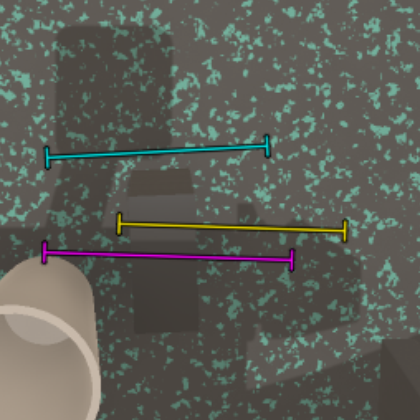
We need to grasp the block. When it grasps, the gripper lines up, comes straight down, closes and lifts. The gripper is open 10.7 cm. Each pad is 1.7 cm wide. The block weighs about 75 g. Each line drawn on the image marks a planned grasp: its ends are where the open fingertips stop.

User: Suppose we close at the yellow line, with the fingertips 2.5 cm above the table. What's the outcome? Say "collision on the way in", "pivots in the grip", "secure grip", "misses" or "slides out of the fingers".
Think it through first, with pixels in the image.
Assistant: Open fingertips: [119, 223] and [344, 231]
Way in: clear.
The fingers overlap it by 2.0 cm from their tips.
Width at the pads: 3.1 cm
Once gripped, the pads press on it head-on.
Weight: about 75 g
Center of mass: [163, 245], 1.1 cm horizontally from the middle of where it's gripped
The pads can hold that.
Answer: secure grip
